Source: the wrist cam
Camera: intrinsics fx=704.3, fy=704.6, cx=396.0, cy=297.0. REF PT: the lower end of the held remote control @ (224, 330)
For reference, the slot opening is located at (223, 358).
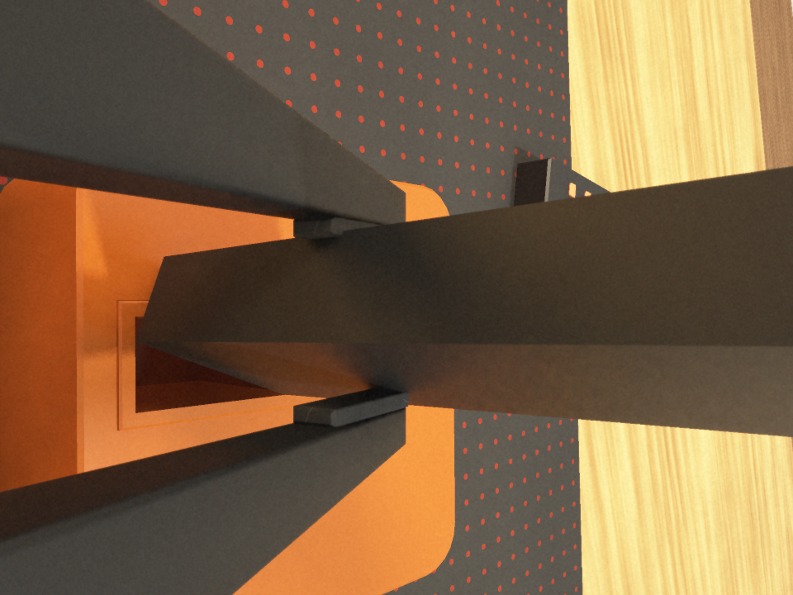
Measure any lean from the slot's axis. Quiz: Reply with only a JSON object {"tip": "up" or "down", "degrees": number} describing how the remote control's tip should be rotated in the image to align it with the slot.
{"tip": "up", "degrees": 2}
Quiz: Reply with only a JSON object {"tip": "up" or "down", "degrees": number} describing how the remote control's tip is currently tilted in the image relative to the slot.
{"tip": "down", "degrees": 2}
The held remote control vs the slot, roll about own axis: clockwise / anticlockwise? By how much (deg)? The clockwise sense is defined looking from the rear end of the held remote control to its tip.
Clockwise, 21 degrees
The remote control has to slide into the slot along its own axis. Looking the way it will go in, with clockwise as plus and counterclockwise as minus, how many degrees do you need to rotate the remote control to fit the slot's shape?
-21°
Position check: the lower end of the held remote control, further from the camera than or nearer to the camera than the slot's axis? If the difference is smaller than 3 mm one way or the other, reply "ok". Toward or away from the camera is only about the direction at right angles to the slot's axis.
ok
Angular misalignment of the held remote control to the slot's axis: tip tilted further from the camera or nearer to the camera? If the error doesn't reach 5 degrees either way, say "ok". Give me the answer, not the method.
ok
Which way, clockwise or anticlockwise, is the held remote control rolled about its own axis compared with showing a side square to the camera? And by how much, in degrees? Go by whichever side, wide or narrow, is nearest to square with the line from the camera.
Clockwise, 20 degrees
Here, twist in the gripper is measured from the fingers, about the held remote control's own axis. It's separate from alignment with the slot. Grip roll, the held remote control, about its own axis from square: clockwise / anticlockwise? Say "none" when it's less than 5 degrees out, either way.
Clockwise
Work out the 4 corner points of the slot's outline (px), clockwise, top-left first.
(135, 316), (295, 313), (296, 393), (135, 413)
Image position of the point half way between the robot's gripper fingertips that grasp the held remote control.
(390, 317)
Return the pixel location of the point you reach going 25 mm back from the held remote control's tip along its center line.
(316, 329)
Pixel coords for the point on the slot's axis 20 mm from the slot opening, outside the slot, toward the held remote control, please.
(289, 364)
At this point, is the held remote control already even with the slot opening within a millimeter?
Yes
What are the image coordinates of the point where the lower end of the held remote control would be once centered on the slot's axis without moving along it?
(225, 358)
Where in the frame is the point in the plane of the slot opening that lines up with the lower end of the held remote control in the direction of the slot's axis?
(222, 330)
